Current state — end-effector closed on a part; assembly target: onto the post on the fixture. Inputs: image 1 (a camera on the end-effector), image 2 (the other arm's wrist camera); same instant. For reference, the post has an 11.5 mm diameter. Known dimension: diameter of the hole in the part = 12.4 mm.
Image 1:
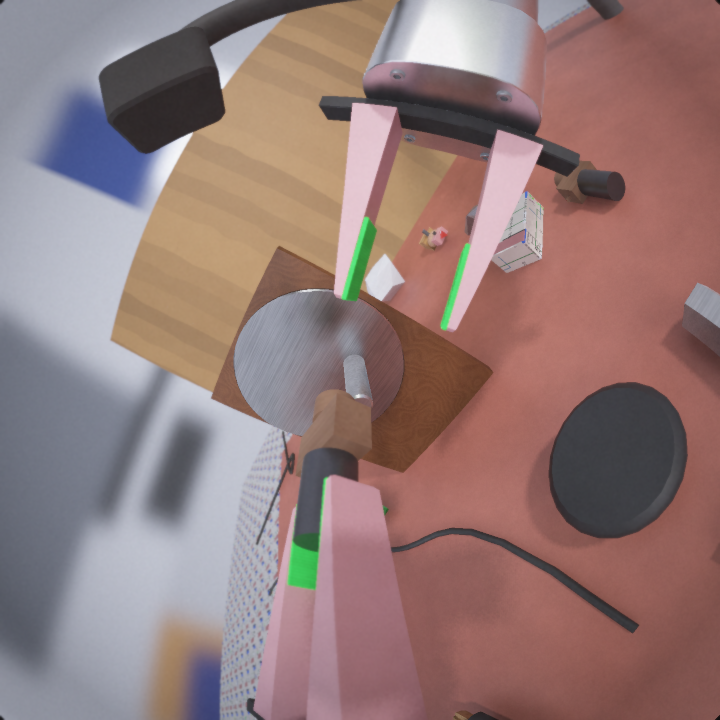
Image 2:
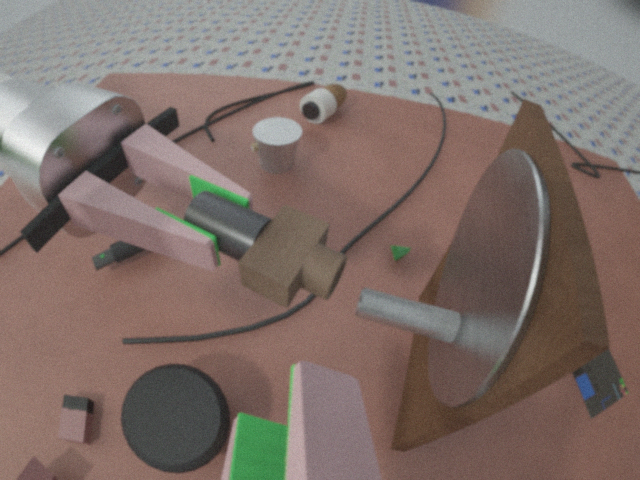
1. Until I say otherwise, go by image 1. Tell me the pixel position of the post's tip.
(360, 406)
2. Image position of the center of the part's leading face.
(335, 403)
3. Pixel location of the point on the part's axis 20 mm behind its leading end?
(332, 443)
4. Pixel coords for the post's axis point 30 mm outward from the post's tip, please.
(367, 455)
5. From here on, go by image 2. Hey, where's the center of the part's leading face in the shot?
(337, 278)
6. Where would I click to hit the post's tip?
(358, 301)
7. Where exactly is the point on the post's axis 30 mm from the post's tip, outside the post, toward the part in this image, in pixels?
(280, 278)
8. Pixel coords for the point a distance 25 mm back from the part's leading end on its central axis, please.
(271, 248)
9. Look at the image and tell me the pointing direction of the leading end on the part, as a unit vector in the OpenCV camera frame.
[0.89, 0.39, -0.21]
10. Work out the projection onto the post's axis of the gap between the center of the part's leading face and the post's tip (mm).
9.2
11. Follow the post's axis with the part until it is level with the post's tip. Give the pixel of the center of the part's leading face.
(364, 286)
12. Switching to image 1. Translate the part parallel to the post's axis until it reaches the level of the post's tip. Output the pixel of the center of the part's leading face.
(334, 390)
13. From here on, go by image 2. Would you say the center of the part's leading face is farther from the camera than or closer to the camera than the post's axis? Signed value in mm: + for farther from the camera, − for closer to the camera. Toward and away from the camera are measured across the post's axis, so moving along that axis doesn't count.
-12.9
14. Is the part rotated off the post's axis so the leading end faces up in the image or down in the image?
down
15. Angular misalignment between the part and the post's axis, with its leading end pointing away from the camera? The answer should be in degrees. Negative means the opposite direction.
-5
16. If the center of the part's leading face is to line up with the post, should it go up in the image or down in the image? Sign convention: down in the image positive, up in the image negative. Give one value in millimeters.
+5.7
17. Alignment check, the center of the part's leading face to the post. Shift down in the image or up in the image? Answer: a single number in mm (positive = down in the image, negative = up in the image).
+5.7
